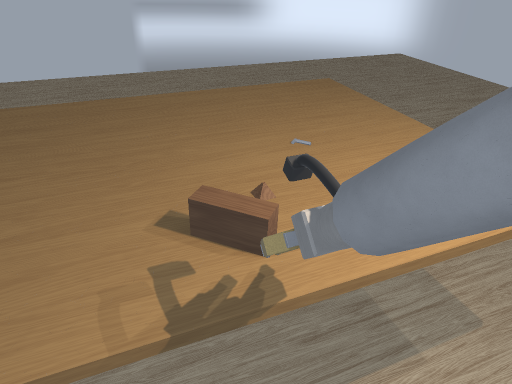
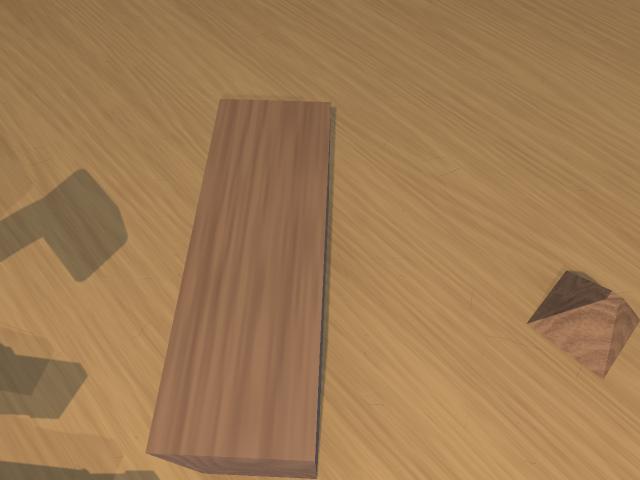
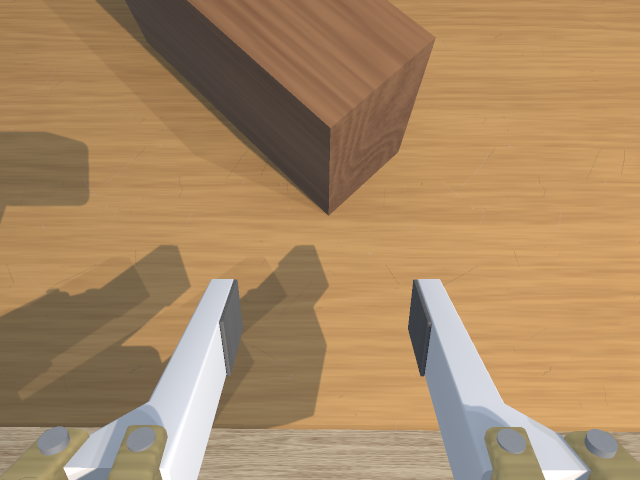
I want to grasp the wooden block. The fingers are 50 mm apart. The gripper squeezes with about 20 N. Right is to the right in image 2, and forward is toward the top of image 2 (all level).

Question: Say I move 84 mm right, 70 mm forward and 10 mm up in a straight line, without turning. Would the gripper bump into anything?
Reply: Yes.
